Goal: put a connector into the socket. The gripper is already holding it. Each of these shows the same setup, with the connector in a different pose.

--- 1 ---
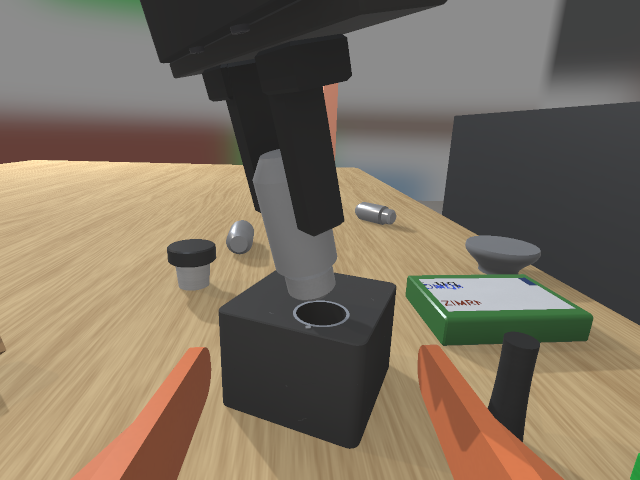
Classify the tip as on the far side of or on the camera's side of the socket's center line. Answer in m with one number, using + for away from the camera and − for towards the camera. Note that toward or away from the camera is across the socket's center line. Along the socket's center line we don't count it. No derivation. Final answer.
+0.0036

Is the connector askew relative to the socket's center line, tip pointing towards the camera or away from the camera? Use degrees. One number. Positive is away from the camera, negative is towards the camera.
+8

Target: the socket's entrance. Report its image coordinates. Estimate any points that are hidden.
[321, 312]

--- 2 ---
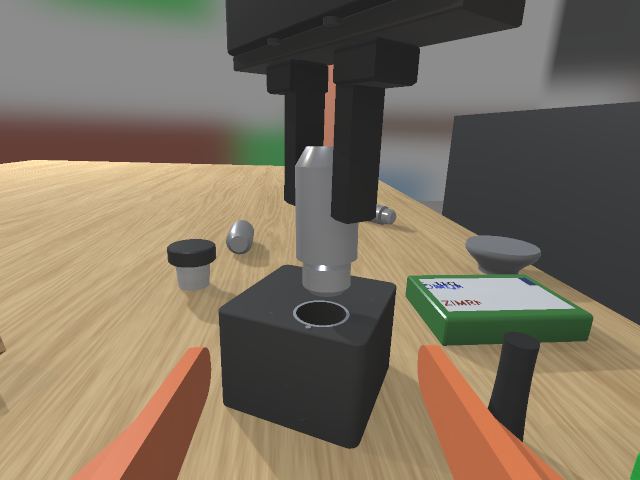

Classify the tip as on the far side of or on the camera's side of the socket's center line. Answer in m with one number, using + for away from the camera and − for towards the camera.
+0.0049

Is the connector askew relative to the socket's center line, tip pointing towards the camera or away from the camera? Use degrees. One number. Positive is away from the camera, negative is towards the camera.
-3

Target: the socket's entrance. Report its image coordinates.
[321, 312]

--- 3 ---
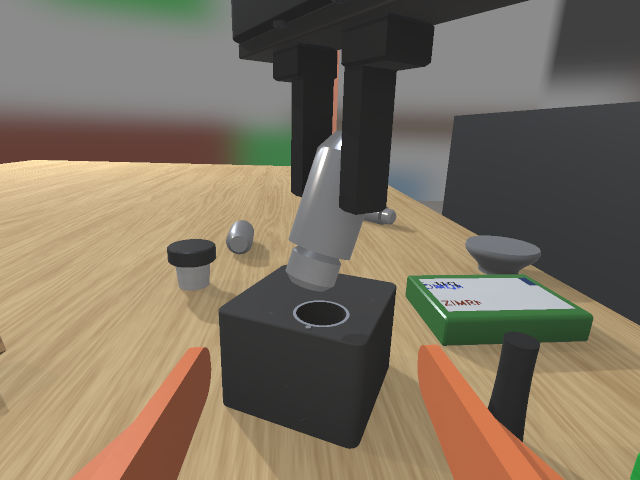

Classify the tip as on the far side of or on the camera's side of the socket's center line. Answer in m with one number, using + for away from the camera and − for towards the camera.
-0.0038

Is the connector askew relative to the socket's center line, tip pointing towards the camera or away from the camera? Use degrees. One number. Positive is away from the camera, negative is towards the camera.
-11

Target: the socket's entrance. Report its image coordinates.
[321, 312]

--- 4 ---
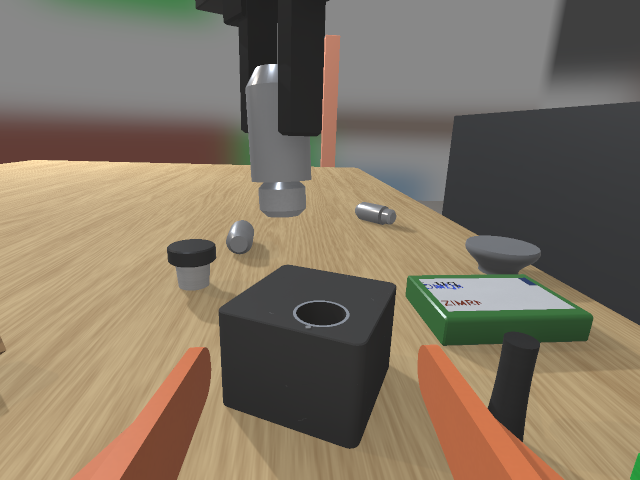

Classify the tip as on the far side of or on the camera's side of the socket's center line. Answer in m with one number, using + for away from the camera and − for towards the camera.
+0.0178

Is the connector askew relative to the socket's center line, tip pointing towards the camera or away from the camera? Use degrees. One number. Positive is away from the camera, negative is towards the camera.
-4

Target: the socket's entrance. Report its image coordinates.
[321, 312]

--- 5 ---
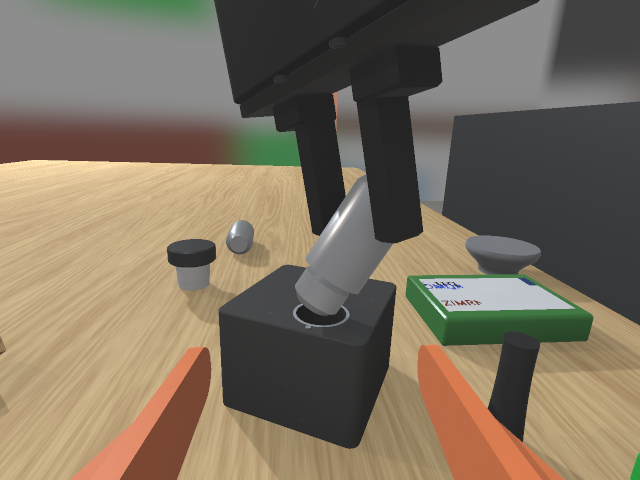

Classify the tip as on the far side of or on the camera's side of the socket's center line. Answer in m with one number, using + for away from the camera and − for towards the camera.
-0.0027

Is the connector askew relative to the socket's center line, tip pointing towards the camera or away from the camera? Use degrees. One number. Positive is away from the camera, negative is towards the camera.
-5

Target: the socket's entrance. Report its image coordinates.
[321, 312]

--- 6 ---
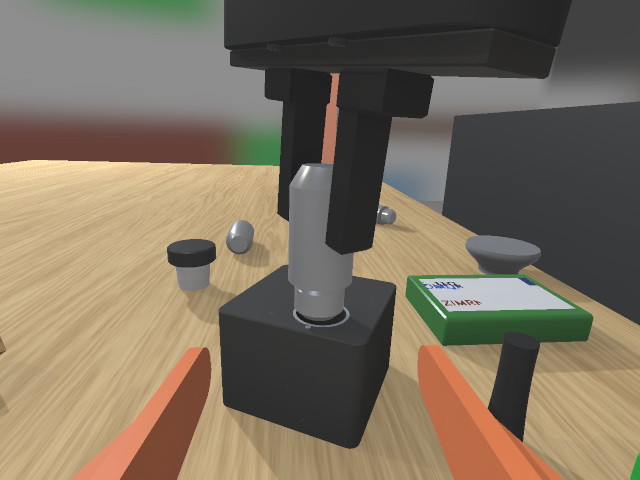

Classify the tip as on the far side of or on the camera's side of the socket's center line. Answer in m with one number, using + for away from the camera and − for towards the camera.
-0.0025

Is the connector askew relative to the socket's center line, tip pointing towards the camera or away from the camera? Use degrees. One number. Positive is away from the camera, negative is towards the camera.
0

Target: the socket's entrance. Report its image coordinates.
[321, 312]

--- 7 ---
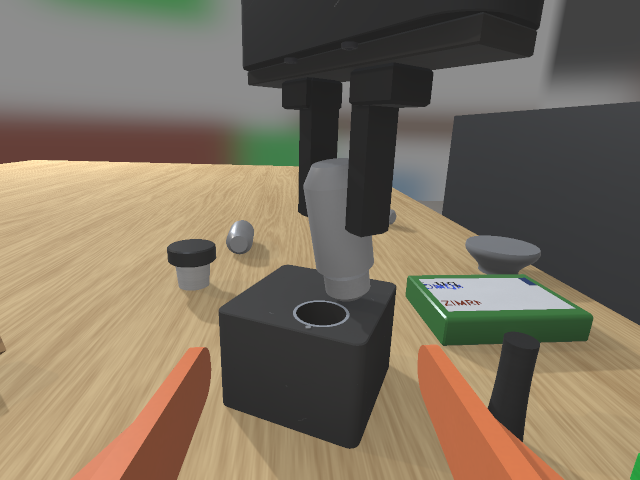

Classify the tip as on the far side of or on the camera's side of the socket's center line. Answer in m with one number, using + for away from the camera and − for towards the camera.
+0.0143

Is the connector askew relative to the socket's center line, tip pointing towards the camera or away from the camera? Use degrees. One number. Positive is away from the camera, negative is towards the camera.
+7

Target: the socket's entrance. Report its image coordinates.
[321, 312]

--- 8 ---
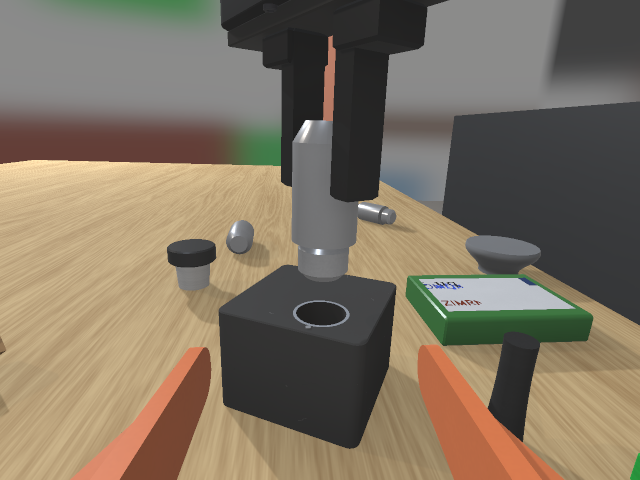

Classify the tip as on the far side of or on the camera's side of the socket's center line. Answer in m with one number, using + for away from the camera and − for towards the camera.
0.0000

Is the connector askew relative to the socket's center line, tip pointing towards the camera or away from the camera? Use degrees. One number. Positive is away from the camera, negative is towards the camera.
0

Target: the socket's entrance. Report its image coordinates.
[321, 312]
